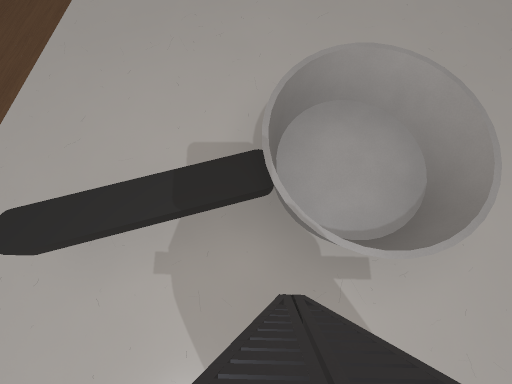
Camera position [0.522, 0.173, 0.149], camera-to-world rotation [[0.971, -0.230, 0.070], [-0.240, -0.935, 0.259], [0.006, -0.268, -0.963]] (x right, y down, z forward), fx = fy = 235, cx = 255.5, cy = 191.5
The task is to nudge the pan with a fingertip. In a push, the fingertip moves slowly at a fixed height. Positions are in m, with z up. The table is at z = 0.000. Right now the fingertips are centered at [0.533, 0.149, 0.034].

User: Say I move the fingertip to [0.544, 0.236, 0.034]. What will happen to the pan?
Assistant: It slides, and turns clockwise by about 25° (seen from above).
